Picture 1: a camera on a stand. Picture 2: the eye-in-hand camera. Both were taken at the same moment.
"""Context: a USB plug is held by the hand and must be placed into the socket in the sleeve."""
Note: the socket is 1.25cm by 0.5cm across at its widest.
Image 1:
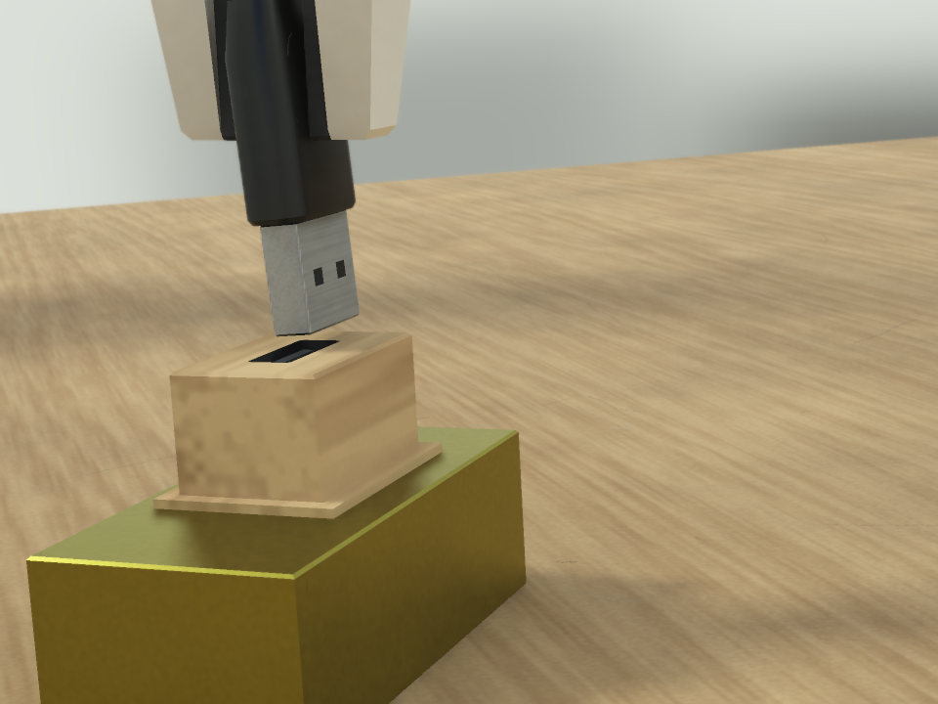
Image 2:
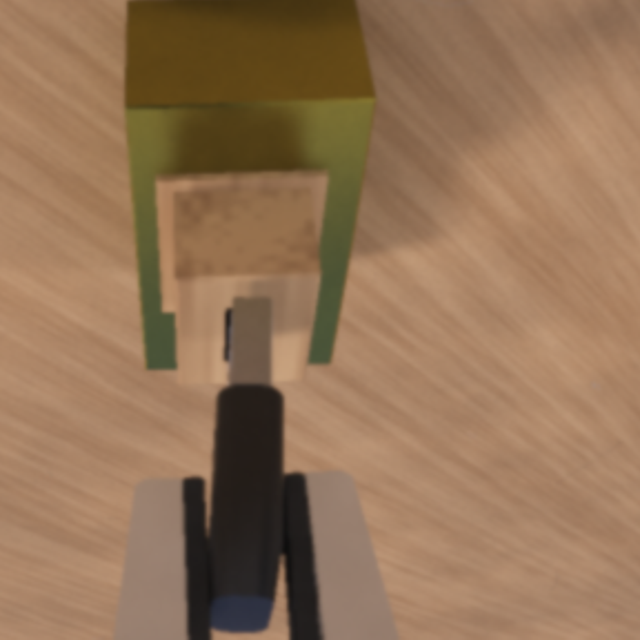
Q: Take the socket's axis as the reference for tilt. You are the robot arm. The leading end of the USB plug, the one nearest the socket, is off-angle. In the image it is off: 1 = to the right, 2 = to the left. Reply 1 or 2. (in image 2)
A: 1
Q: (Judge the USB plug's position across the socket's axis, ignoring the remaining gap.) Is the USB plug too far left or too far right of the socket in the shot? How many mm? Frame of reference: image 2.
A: Right, 1 mm
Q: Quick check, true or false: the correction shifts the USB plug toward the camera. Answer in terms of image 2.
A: False
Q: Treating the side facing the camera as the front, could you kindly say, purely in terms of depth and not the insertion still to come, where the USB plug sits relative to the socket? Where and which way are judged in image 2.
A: In front of it
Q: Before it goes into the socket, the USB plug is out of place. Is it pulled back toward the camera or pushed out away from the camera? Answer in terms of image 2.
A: Pulled back
